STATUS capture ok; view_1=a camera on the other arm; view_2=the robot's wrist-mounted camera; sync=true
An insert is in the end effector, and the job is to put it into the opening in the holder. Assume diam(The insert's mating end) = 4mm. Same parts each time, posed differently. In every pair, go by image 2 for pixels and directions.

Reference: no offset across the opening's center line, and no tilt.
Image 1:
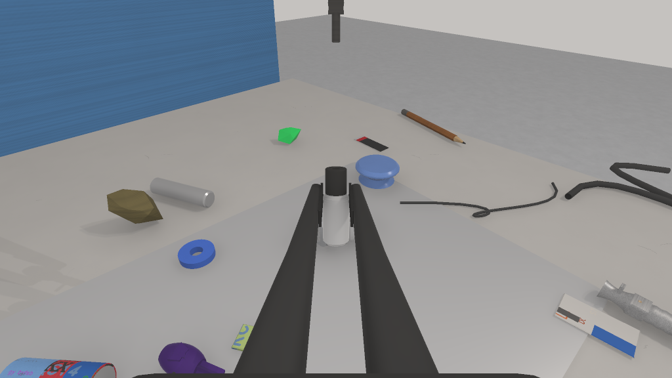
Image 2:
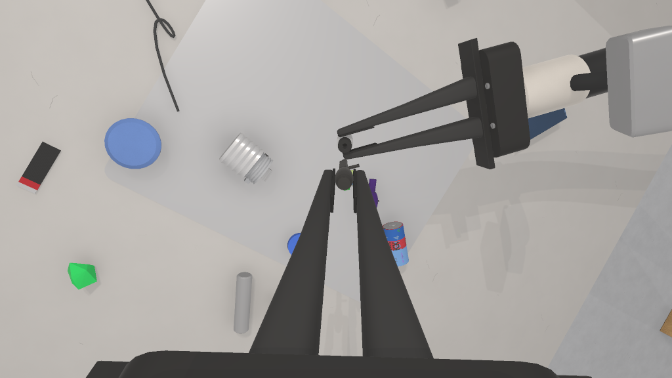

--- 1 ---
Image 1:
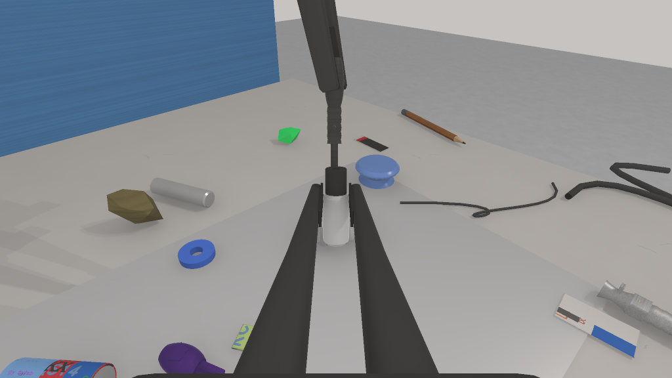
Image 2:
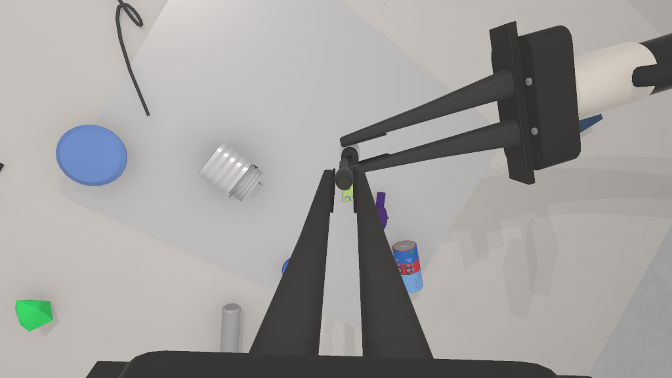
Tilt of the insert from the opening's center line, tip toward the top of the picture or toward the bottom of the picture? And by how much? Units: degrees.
0°
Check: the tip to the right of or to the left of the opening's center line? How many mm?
3.6 mm left
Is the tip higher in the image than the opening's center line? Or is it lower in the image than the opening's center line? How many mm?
1.9 mm lower

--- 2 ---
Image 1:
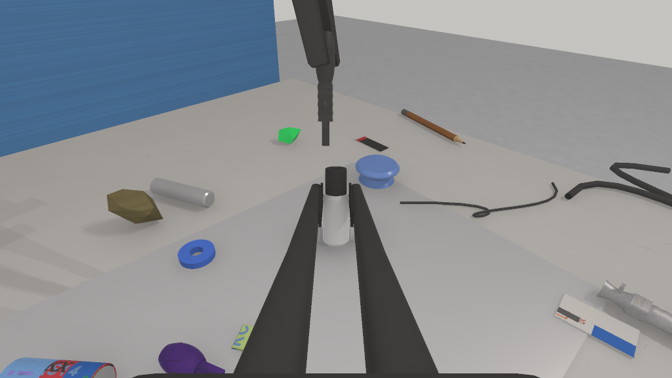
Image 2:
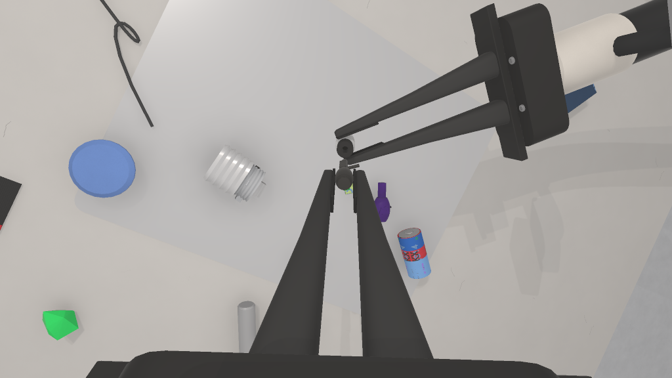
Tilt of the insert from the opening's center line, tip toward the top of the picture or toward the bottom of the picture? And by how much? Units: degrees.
0°
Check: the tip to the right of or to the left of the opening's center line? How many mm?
0.3 mm left
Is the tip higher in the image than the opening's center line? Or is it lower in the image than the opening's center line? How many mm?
5.9 mm lower

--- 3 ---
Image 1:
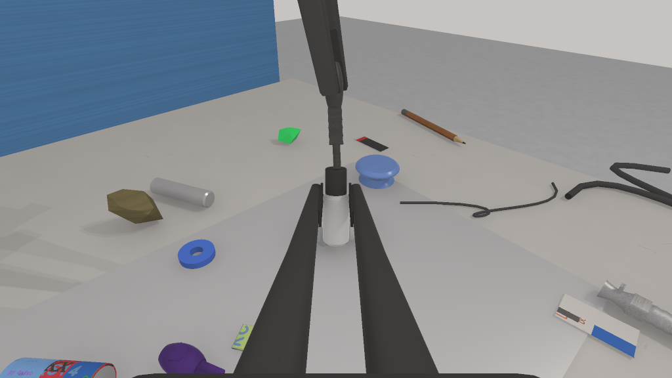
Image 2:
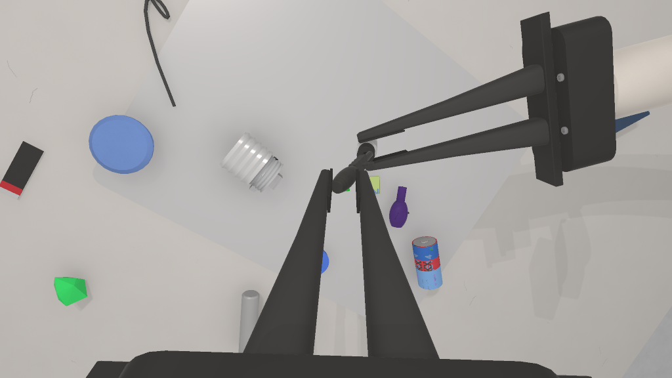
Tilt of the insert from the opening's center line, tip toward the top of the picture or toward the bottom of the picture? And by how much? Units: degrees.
7° up
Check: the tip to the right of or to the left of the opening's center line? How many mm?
3.1 mm right
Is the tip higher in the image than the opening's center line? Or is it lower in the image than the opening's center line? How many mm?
1.5 mm higher
